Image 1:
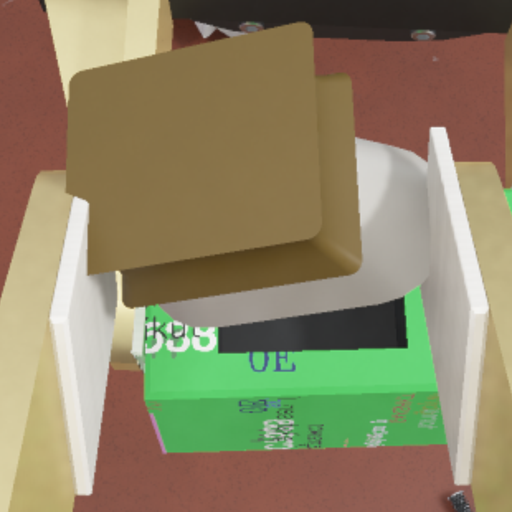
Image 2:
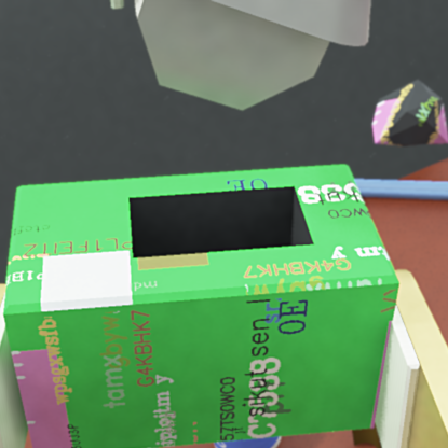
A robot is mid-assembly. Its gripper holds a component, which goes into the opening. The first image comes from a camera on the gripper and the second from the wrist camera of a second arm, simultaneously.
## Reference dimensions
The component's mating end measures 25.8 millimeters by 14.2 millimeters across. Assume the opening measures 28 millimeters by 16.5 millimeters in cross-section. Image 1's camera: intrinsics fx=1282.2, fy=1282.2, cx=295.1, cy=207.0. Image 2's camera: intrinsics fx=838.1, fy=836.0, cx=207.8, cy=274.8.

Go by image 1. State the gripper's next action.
Tilt the component's tail end 21° right and 6° to the far side, pivoting on its leading end. Move the component 2.8 mm left and 3.9 mm to the far side. Then push it straight in.
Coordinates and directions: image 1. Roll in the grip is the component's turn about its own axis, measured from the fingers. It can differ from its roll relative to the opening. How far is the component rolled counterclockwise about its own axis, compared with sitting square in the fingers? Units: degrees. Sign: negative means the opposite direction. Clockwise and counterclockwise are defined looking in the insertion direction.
1
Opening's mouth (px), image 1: [311, 298]
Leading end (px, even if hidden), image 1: [333, 272]
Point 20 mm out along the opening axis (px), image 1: [314, 247]
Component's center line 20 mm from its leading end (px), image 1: [277, 225]
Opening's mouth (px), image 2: [217, 220]
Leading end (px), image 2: [199, 87]
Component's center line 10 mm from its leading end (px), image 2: [223, 24]
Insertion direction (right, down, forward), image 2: [0.01, 0.77, 0.64]
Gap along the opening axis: 21.4 mm
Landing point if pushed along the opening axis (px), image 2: [201, 206]
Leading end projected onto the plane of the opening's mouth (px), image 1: [327, 324]
